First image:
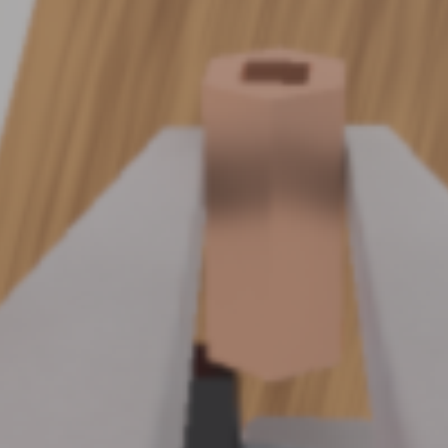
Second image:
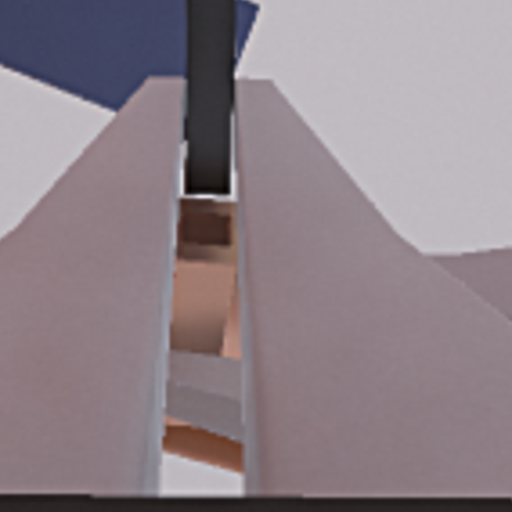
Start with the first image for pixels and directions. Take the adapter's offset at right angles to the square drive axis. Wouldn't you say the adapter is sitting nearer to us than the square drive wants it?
Yes
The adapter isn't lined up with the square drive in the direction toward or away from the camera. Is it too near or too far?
Too near
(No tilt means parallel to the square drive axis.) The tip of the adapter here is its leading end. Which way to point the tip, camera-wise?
Away from the camera.
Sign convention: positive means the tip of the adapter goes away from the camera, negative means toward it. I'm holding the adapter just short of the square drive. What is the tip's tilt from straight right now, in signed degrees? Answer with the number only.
-6
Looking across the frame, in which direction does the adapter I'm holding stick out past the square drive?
To the right.
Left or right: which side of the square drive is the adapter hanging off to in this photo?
right
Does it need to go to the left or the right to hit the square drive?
left
